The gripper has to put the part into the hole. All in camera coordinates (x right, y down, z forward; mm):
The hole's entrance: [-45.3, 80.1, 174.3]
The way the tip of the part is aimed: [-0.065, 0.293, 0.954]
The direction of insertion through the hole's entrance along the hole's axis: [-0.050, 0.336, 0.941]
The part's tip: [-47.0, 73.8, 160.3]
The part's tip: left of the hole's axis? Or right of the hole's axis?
left

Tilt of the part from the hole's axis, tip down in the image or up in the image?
up

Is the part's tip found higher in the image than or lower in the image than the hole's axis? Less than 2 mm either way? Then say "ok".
ok

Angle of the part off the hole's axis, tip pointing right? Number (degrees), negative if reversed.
-1
